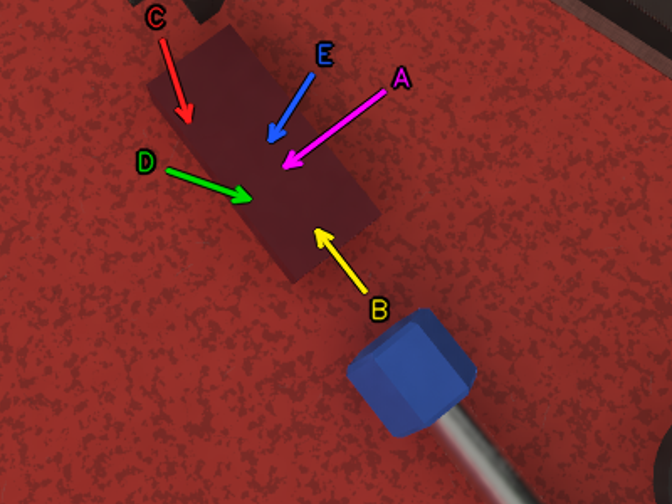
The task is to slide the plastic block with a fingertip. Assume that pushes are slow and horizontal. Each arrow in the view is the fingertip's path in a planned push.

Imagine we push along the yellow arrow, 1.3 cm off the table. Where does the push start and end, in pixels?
From (364, 291) to (317, 231)

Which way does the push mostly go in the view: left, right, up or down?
up

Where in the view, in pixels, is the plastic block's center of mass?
(261, 155)

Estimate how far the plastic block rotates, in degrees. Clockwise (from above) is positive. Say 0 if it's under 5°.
0
